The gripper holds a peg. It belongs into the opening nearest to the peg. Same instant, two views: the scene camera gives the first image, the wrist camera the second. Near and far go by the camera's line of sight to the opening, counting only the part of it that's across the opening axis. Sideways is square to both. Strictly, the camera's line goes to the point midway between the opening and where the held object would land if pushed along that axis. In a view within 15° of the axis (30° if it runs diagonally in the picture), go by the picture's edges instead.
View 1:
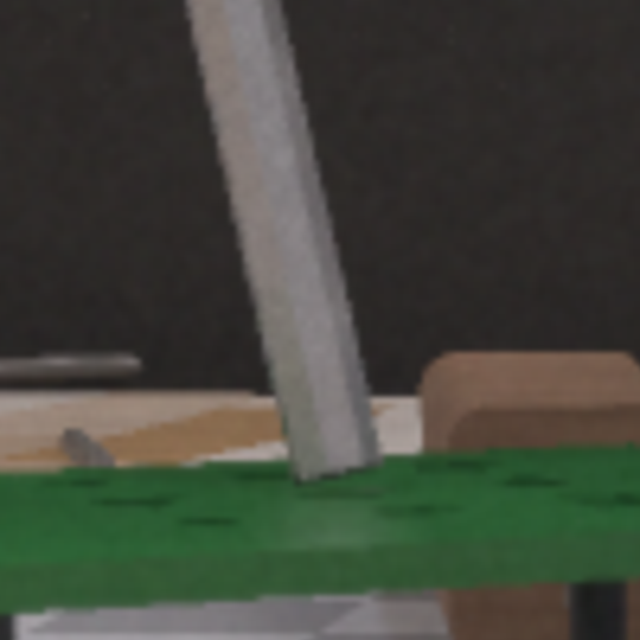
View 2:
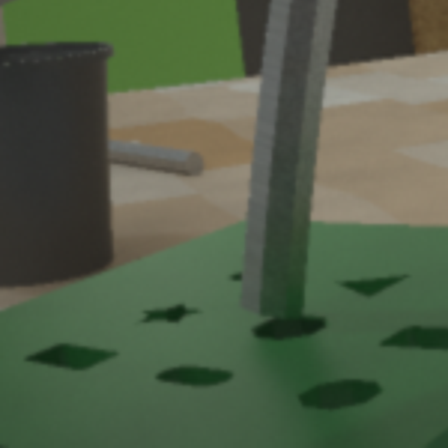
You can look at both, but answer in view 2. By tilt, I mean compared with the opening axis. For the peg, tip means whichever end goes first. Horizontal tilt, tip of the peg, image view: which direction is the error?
Left
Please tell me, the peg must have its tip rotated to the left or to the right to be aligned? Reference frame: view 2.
To the right.
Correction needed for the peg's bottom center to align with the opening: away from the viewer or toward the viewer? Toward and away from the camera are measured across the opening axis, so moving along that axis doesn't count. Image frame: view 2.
toward
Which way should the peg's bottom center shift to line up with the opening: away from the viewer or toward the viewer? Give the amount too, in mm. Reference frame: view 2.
2.3 mm toward
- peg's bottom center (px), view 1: (339,474)
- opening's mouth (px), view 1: (338,492)
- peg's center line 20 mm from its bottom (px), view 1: (281,218)
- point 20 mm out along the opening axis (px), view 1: (335,229)
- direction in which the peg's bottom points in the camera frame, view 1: [0.23, 0.97, -0.09]
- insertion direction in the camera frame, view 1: [0.01, 1.00, 0.06]
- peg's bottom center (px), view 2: (271,307)
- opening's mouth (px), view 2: (290,327)
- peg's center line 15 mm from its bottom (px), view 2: (283,162)
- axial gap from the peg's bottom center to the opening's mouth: 1.6 mm
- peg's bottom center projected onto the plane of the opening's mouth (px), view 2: (275,322)
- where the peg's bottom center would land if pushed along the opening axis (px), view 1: (339,495)
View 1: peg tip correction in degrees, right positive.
-12
